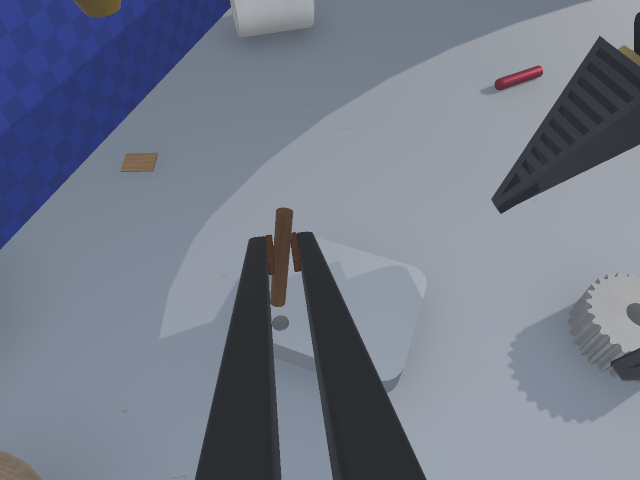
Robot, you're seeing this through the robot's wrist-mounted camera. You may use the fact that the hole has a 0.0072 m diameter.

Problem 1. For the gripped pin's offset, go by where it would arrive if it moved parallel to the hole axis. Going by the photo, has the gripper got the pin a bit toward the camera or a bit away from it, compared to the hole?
A bit away from the camera, 4.6 mm.

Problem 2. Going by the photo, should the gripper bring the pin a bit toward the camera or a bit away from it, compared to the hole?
A bit toward the camera, 4.6 mm.

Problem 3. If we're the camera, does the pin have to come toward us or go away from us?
toward us

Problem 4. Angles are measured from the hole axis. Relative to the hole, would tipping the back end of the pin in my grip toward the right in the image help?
No

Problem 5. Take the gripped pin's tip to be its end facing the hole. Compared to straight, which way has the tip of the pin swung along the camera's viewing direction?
Toward the camera

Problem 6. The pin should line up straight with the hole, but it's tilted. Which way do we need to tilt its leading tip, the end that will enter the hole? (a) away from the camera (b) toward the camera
a
